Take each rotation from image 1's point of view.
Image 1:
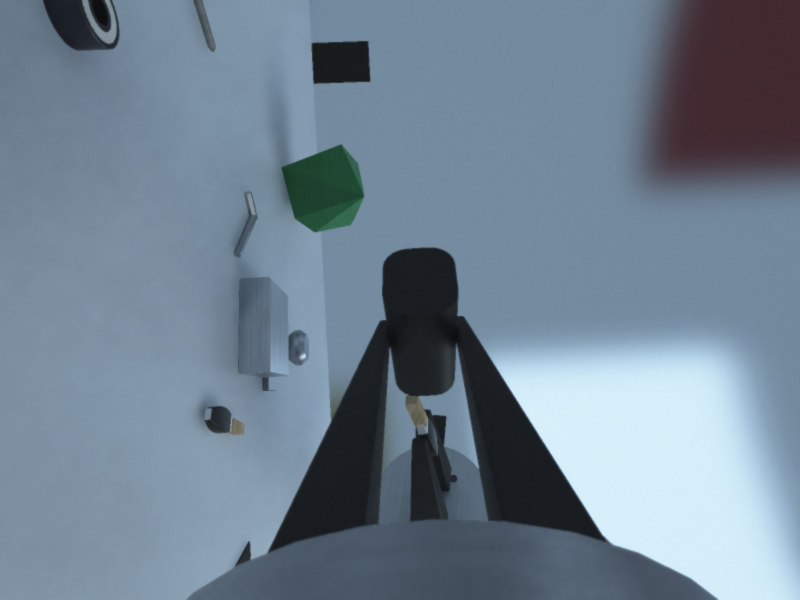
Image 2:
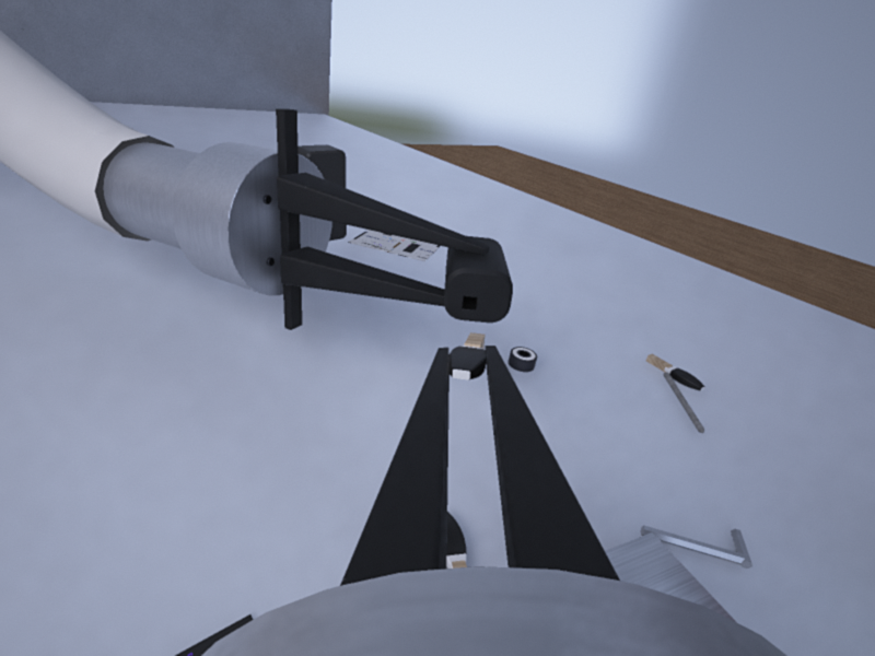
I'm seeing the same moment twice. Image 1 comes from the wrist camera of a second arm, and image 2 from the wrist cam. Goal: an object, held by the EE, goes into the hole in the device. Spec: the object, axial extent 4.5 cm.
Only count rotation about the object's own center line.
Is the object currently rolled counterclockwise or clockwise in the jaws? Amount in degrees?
counterclockwise, 8 degrees
